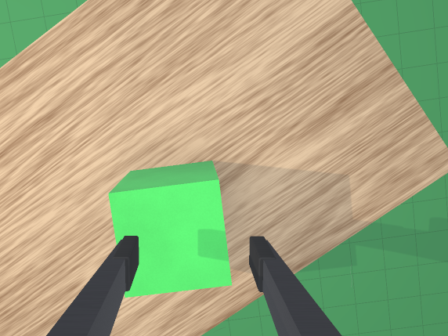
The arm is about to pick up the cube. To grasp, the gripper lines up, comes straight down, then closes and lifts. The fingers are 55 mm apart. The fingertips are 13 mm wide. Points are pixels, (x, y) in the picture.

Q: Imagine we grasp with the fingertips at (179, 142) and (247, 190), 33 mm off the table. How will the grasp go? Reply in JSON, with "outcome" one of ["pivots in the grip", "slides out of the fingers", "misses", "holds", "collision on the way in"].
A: {"outcome": "slides out of the fingers"}
